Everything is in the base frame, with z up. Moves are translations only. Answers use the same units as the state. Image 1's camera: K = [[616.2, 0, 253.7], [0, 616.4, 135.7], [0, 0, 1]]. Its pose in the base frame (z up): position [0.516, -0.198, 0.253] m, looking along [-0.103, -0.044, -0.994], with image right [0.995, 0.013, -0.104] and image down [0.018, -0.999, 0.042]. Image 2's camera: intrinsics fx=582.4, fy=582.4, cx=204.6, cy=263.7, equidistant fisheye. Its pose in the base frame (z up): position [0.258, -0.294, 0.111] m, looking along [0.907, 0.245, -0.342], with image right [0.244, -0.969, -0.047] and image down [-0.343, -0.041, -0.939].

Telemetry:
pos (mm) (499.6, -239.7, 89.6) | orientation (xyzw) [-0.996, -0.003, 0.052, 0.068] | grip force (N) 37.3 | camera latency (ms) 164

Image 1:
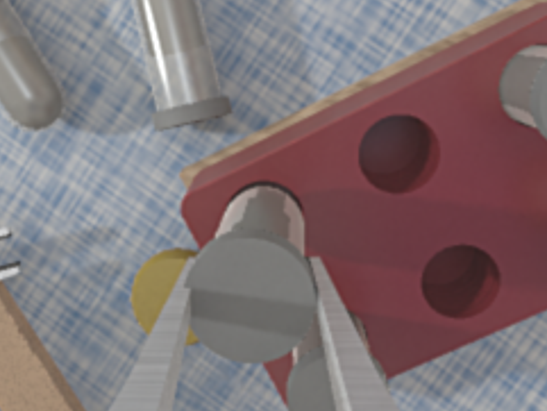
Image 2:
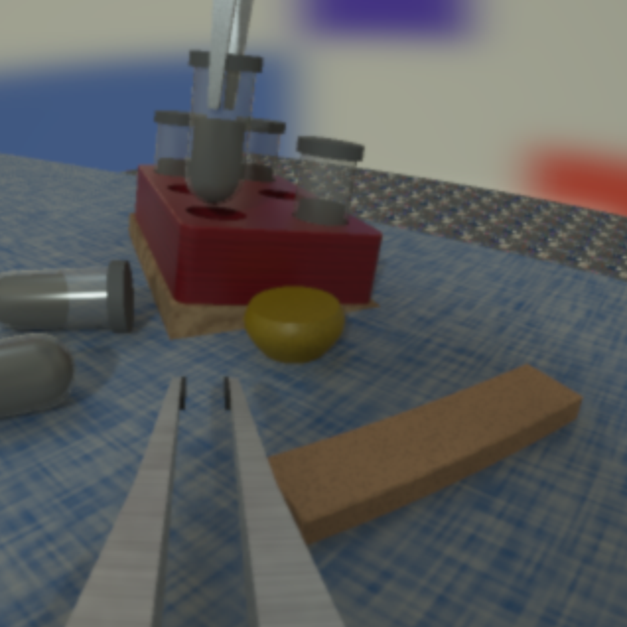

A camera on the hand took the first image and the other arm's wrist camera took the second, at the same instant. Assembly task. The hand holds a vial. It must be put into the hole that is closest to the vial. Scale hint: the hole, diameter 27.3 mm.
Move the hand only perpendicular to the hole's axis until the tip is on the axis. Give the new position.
(499.2, -242.1, 89.3)
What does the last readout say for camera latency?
164 ms
